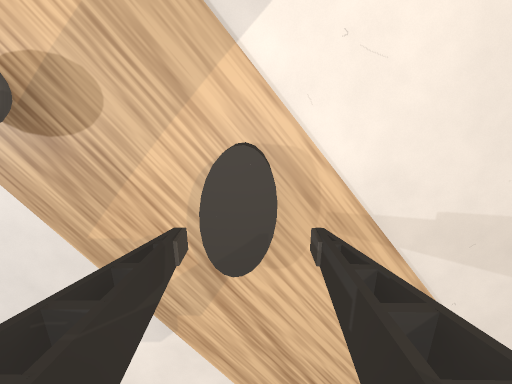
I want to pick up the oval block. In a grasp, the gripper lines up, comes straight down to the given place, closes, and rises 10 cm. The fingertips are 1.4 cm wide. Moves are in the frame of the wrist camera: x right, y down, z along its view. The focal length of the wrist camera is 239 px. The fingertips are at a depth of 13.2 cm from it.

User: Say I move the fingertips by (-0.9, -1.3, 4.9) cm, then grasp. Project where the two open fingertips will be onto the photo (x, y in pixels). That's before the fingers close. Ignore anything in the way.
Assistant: (194, 209) and (283, 209)

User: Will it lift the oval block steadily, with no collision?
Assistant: Yes.
